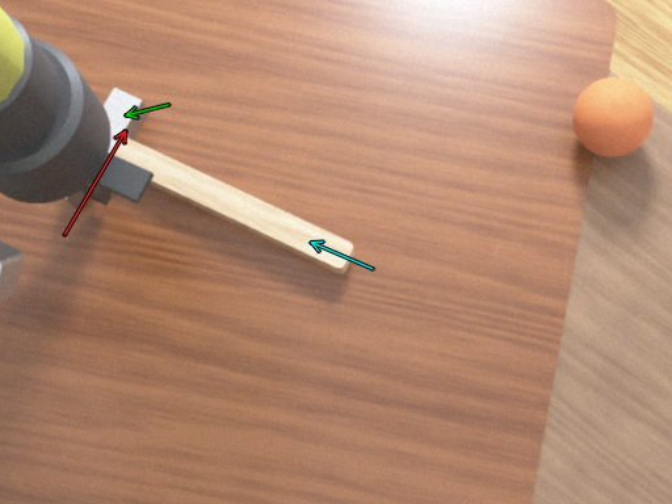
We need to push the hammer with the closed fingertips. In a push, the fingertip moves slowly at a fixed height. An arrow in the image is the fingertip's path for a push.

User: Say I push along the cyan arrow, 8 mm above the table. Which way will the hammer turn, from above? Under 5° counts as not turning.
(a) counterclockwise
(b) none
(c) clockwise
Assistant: b
